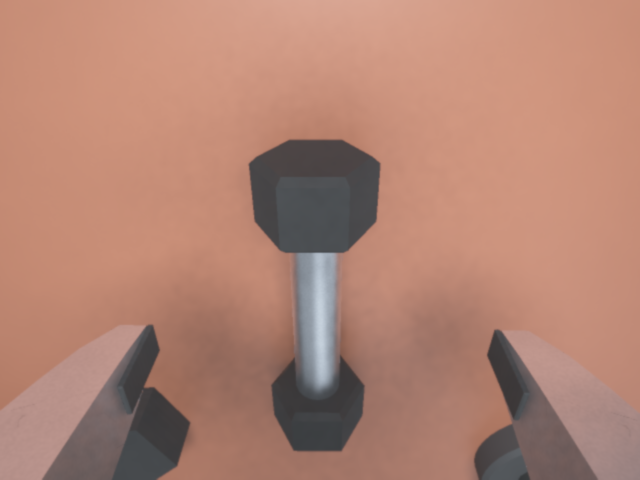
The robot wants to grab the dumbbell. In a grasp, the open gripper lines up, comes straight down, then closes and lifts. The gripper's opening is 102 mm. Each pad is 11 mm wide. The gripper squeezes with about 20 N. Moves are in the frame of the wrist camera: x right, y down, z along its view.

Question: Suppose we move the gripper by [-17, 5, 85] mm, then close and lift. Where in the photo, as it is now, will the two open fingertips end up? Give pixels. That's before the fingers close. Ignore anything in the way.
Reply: [186, 309] and [389, 312]

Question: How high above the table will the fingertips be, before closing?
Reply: 20 mm

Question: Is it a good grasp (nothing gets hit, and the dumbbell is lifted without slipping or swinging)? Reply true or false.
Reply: true
